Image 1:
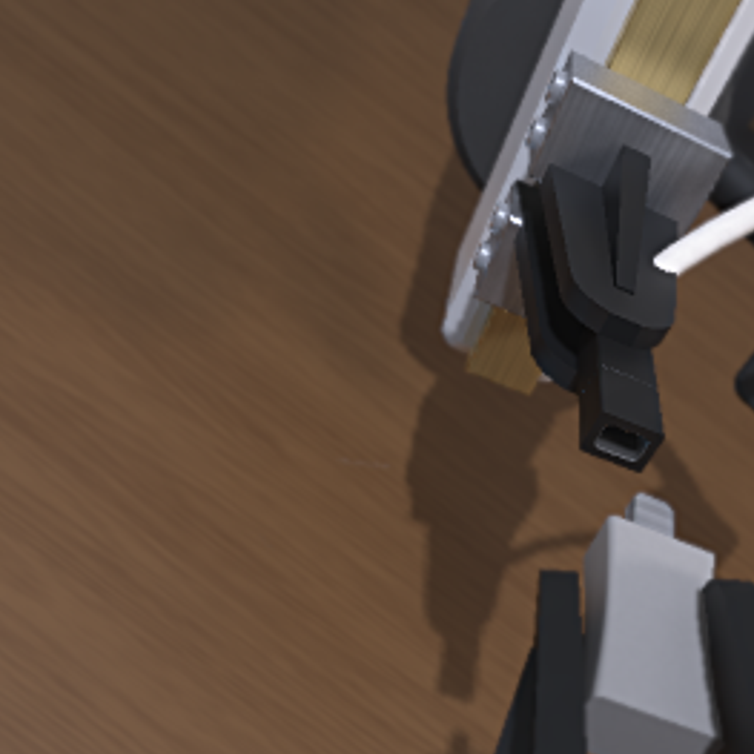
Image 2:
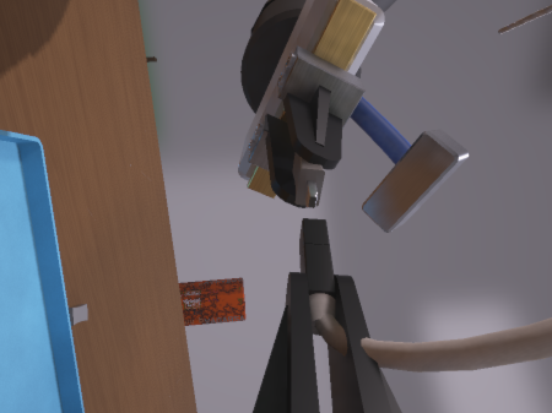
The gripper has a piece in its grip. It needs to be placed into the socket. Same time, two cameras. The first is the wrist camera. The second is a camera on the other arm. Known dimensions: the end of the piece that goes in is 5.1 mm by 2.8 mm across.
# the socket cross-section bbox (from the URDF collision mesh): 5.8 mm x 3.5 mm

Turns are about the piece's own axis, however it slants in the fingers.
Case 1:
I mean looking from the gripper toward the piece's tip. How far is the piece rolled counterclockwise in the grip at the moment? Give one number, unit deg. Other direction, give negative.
-18.6
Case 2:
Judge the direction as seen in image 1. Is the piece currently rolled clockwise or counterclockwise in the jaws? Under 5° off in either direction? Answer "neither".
clockwise
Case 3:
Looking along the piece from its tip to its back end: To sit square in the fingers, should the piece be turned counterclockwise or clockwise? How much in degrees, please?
18.6° clockwise
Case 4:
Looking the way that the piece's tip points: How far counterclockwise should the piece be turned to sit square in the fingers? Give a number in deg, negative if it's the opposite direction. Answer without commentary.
18.6
